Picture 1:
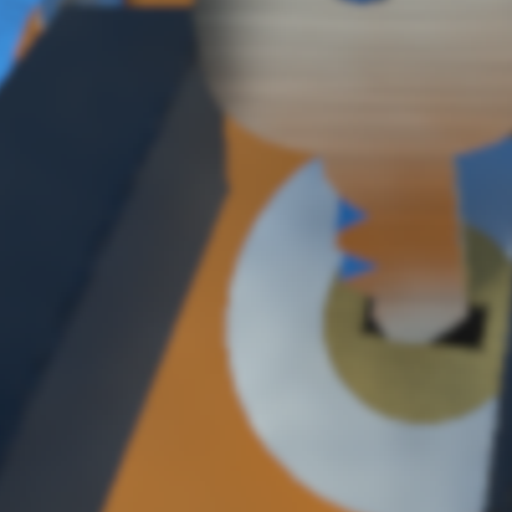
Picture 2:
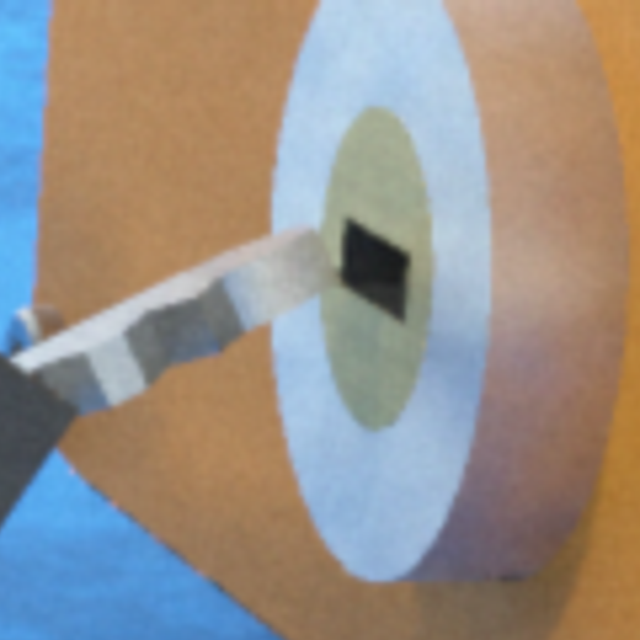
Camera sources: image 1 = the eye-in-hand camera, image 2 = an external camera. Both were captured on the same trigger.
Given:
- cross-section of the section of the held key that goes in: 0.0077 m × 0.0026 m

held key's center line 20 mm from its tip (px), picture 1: (384, 127)
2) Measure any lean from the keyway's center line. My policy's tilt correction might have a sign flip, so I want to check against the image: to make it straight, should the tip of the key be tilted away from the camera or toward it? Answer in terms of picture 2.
The tip should be tilted away from the camera.
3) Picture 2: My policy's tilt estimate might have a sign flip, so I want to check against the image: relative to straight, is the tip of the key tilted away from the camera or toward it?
The tip is tilted toward the camera.
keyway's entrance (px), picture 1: (425, 320)
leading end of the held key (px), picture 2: (322, 252)
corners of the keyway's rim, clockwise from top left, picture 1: (368, 288), (490, 305), (482, 352), (360, 333)
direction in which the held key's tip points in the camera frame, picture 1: [0.00, 0.72, 0.69]
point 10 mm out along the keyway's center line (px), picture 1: (390, 296)
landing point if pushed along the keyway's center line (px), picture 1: (418, 330)
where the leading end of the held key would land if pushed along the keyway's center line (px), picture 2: (379, 252)
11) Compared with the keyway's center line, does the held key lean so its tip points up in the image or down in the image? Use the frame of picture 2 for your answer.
up
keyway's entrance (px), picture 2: (375, 269)
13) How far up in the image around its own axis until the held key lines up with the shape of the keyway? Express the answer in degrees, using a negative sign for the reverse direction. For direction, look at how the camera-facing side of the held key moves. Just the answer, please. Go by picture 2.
-10
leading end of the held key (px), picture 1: (410, 325)
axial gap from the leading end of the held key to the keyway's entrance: 2.5 mm
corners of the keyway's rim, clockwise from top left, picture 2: (345, 214), (411, 253), (405, 325), (339, 284)
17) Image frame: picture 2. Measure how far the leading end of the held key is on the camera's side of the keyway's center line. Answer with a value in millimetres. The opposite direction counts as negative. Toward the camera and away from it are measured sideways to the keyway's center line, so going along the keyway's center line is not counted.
+0.5
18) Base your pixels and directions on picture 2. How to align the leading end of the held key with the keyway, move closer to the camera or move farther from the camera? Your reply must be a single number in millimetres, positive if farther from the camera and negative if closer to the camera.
+0.5
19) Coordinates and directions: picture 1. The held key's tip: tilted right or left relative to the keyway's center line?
left
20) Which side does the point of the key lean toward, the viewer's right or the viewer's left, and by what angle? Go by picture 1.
The viewer's left, 6°
